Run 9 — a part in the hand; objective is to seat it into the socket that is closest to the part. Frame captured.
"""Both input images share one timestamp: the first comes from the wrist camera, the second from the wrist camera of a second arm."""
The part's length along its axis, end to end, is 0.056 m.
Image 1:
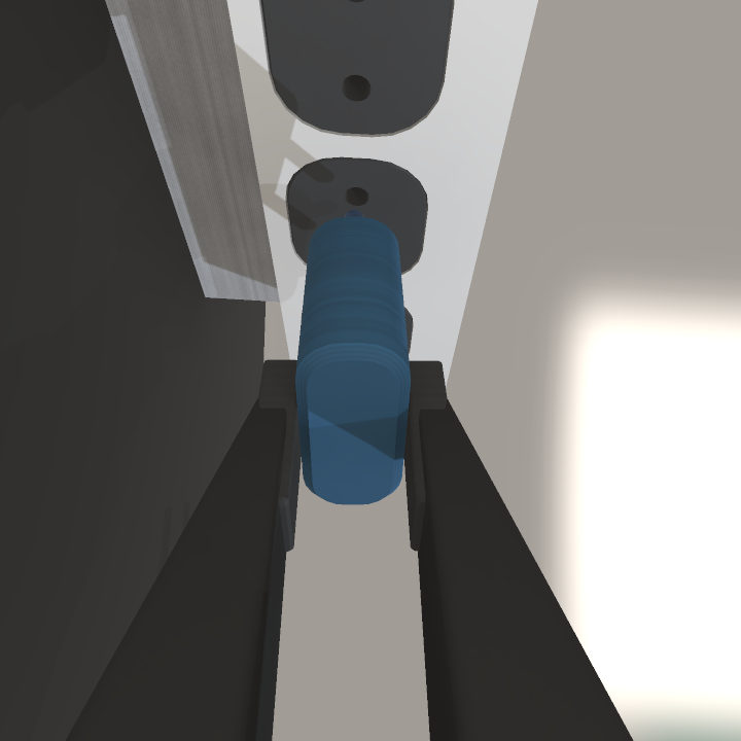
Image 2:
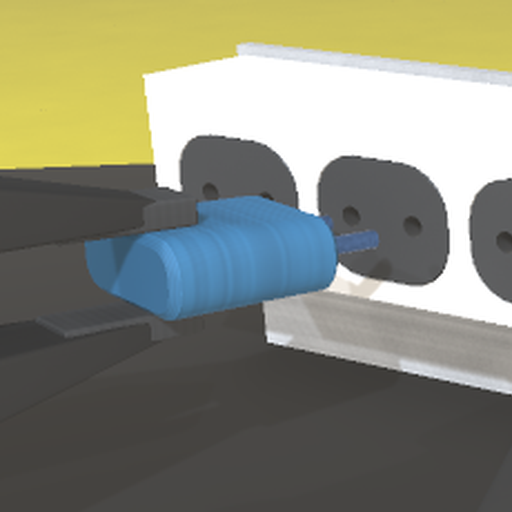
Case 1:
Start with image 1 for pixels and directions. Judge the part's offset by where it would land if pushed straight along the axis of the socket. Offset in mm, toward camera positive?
1 mm
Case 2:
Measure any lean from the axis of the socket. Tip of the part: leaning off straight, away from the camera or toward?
Away
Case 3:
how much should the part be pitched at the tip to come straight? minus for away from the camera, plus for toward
+17°
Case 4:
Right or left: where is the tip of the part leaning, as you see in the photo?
left
